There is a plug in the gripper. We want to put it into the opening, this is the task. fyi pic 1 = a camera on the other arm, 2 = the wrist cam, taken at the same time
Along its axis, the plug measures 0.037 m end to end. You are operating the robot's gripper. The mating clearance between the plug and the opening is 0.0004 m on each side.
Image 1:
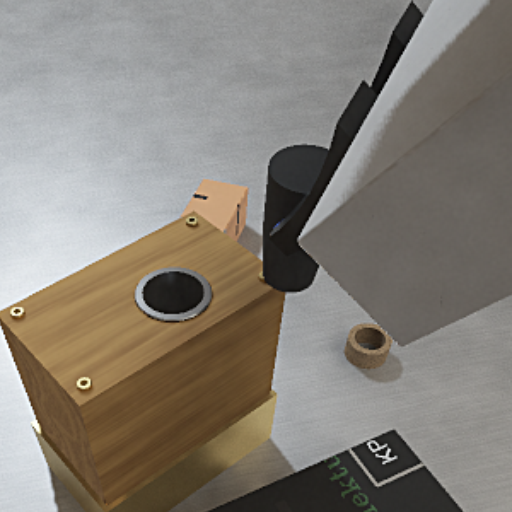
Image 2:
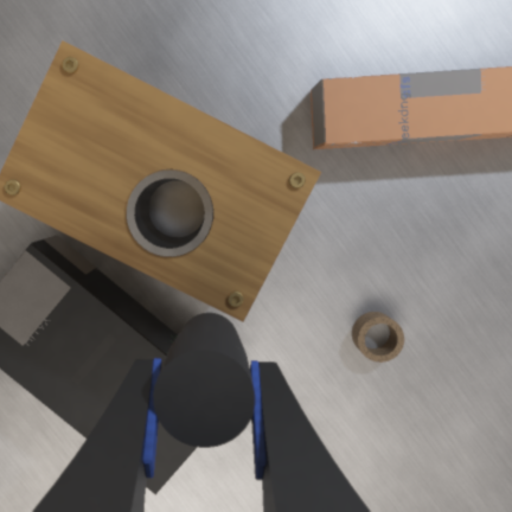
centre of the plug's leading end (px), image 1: [288, 274]
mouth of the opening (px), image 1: [173, 292]
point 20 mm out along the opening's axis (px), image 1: [170, 243]
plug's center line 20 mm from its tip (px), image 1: [298, 222]
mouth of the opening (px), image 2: [169, 213]
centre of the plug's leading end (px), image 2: [209, 340]
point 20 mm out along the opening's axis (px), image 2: [163, 217]
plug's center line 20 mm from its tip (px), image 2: [206, 368]
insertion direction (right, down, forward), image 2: [0.01, -0.07, 1.00]
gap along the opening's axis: 10.1 mm
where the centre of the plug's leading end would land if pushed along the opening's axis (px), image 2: [209, 330]
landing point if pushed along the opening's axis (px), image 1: [284, 298]
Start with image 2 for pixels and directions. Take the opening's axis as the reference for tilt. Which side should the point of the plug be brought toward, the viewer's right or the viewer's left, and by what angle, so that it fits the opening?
The viewer's left, 2°
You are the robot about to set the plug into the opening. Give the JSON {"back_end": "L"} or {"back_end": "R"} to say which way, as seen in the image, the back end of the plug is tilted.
{"back_end": "L"}
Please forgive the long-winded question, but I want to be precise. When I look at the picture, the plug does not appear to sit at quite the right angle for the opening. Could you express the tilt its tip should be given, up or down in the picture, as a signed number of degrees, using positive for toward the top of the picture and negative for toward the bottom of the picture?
-2°
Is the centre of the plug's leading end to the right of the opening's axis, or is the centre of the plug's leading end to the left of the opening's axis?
right
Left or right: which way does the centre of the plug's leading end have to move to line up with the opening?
left
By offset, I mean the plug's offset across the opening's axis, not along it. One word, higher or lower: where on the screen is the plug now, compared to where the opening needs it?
lower
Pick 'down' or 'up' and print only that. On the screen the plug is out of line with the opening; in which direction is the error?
down
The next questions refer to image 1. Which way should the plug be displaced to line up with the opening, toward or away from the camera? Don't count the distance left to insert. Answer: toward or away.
away
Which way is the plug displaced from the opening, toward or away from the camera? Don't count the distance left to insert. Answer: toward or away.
toward
